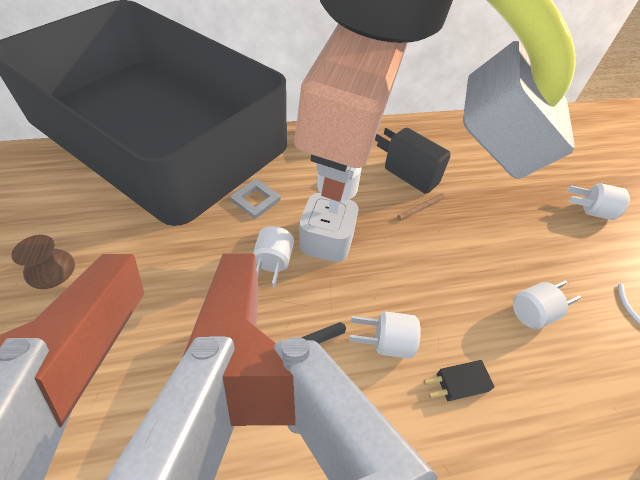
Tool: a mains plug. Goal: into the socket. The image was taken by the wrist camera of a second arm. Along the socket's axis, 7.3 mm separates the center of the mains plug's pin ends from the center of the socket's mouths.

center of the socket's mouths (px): (327, 214)
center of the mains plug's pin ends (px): (335, 206)
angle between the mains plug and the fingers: 5°
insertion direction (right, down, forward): [-0.06, 0.61, 0.79]
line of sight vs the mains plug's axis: 43°
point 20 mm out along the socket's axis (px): (329, 194)
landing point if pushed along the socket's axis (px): (334, 213)
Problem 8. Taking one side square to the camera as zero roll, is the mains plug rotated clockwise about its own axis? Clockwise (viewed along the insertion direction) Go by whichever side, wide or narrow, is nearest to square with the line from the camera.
yes
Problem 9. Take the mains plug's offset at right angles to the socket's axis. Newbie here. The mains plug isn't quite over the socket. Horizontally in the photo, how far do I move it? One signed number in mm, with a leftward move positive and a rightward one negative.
+4.9 mm
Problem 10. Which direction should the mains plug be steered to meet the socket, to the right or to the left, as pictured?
It should be steered to the left.
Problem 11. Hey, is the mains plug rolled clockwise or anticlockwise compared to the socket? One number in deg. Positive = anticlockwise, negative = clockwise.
-1
